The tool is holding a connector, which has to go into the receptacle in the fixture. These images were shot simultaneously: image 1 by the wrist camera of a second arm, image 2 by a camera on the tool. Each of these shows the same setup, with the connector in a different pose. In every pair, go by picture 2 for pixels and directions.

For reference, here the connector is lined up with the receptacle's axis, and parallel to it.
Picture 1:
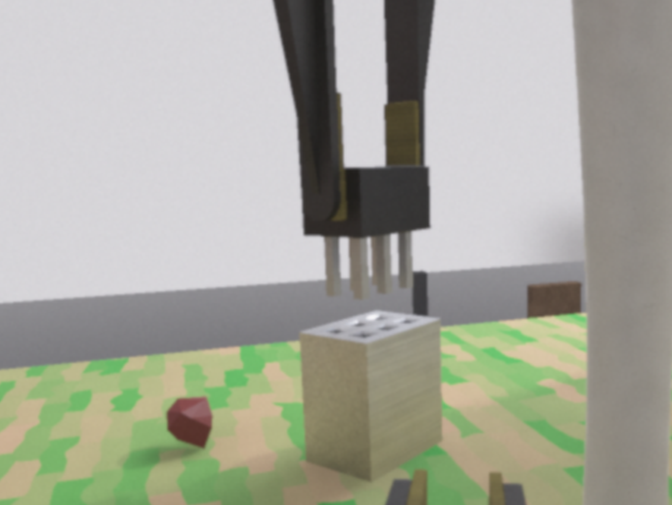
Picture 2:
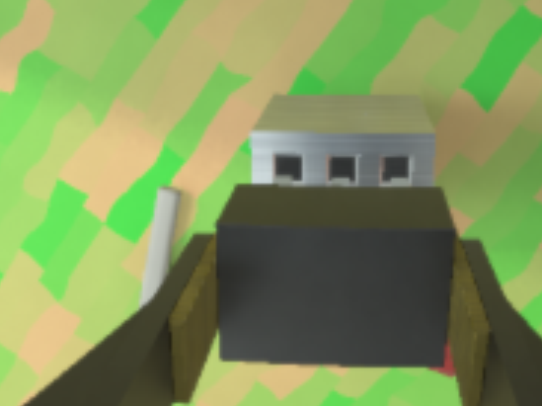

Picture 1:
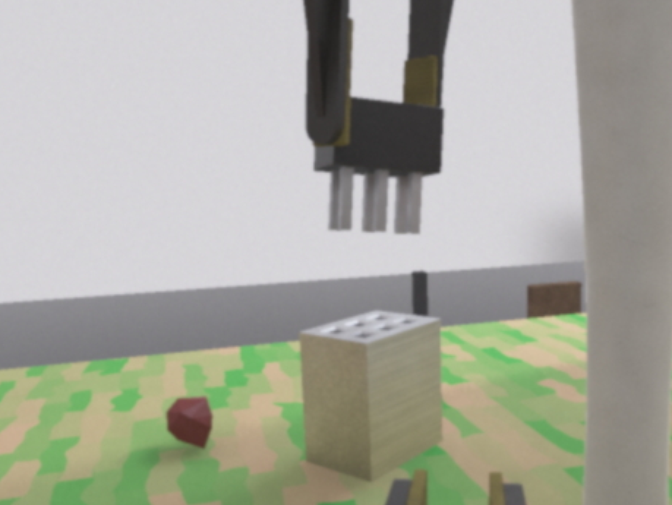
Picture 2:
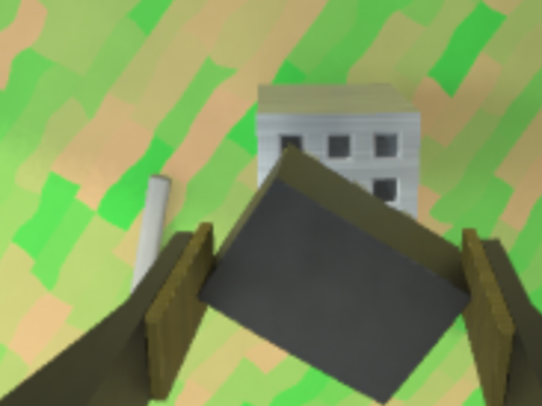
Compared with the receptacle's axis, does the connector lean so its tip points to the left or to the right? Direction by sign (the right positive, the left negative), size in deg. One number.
+7

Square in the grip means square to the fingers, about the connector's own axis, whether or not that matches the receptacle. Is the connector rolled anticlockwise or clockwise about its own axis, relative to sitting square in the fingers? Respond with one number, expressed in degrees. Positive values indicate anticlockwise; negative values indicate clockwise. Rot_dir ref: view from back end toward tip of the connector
-32

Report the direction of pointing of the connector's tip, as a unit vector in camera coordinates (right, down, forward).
[0.12, -0.10, 0.99]

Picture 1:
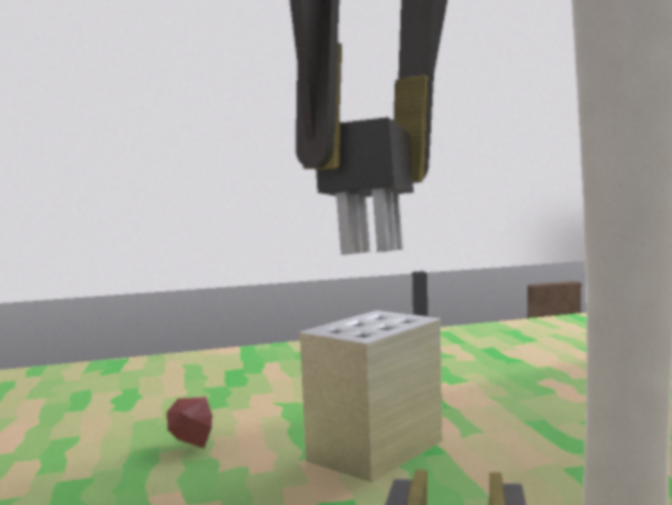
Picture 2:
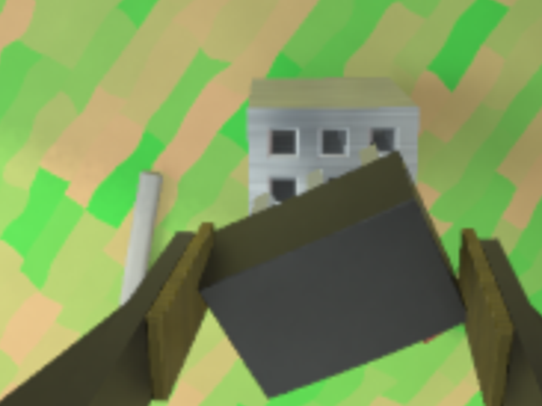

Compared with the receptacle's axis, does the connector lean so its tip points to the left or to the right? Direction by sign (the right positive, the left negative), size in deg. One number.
+4

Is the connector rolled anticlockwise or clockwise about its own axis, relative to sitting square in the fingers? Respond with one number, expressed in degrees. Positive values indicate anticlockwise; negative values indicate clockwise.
+26

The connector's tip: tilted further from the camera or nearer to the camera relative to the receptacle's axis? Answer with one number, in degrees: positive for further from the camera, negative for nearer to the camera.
-5

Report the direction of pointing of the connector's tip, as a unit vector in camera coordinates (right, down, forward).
[0.05, -0.20, 0.98]

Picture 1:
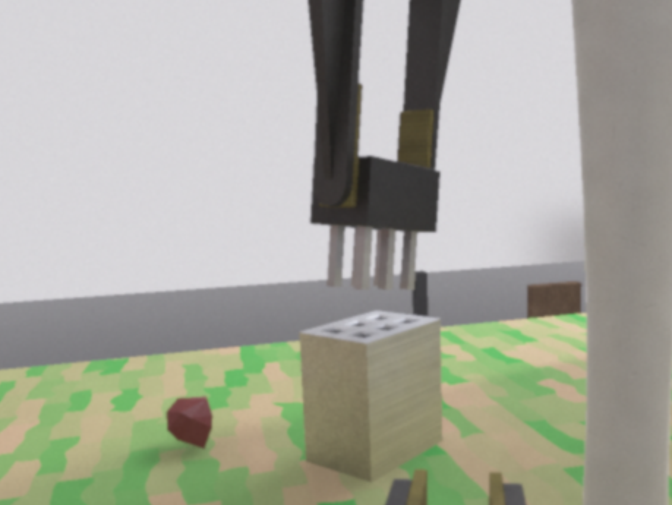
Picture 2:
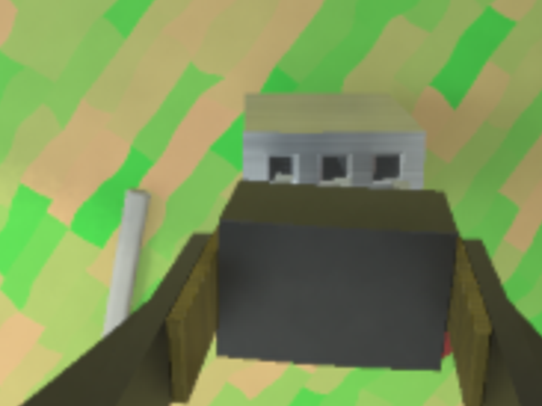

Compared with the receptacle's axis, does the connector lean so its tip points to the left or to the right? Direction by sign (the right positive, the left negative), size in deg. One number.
+8

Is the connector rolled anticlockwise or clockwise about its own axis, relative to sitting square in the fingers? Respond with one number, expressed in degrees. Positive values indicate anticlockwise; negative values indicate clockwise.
-2

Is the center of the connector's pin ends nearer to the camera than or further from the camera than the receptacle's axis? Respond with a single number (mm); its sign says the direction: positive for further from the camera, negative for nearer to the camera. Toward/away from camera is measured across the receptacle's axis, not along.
0

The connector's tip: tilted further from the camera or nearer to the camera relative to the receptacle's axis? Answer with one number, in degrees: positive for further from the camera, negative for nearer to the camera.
+3

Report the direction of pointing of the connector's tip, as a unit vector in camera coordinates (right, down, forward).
[0.12, -0.10, 0.99]

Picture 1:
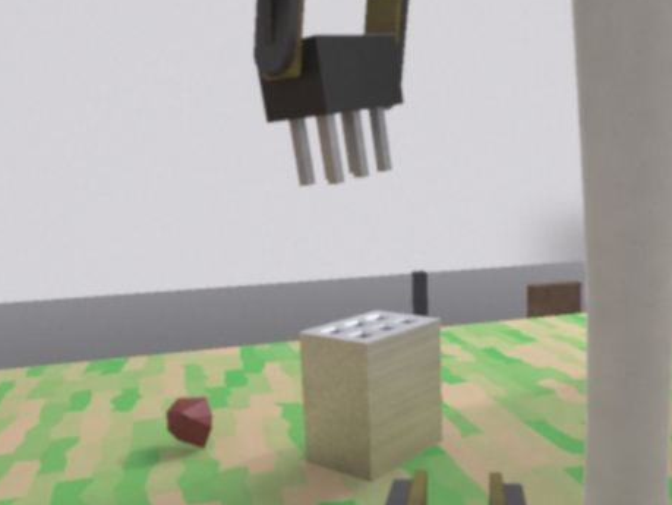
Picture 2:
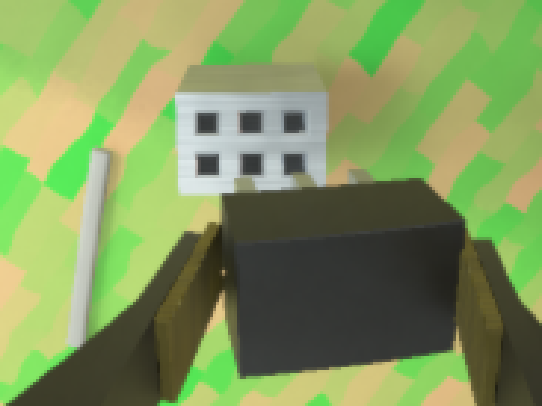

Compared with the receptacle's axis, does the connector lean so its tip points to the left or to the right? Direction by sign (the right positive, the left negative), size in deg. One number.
-8

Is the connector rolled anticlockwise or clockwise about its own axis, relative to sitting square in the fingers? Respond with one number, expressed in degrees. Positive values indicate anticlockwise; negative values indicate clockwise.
0

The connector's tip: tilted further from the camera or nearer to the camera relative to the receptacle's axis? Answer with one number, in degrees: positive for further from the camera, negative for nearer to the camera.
-2

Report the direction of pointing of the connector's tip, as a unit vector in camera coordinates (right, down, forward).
[-0.16, -0.15, 0.98]
